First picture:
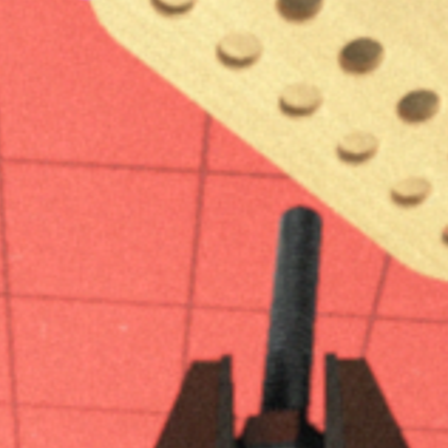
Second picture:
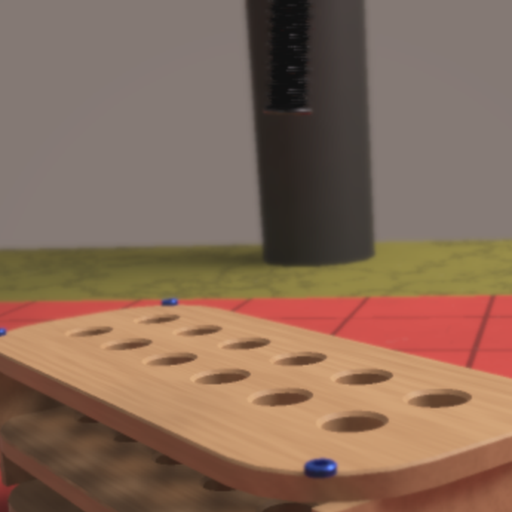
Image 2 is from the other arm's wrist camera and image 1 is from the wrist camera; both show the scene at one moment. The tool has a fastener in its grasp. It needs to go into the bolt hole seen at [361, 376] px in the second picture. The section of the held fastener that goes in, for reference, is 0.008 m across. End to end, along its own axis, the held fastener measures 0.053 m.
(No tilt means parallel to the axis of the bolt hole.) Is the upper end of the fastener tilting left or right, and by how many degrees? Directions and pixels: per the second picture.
Right, 5 degrees
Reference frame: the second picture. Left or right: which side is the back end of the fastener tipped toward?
Right
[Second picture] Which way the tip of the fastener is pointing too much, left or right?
It points too much to the left.
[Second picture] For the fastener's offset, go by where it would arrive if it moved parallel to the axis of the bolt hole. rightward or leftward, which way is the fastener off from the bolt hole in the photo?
leftward
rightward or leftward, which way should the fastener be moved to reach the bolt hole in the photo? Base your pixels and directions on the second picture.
rightward
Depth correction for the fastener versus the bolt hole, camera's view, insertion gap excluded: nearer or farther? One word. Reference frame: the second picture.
nearer
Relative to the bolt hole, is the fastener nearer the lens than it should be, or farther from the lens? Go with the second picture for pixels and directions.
Farther
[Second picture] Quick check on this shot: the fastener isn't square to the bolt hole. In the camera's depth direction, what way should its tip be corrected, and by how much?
Toward the camera, 3°
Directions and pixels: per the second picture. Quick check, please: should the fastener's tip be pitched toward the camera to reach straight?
Yes
